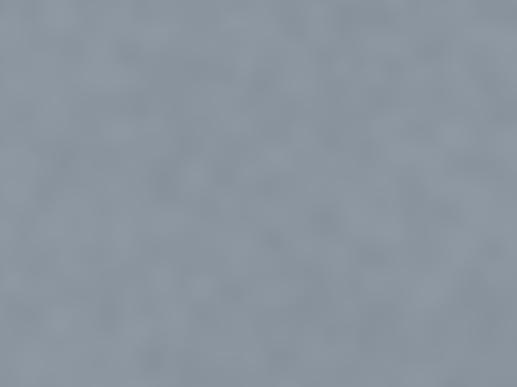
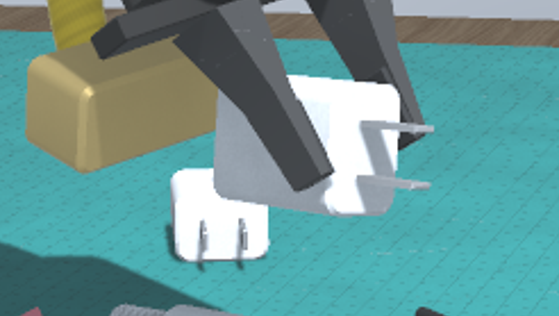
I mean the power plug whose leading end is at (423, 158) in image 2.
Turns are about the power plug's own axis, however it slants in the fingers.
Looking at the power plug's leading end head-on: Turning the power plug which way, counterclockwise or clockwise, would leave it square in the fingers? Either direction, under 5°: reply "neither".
Counterclockwise
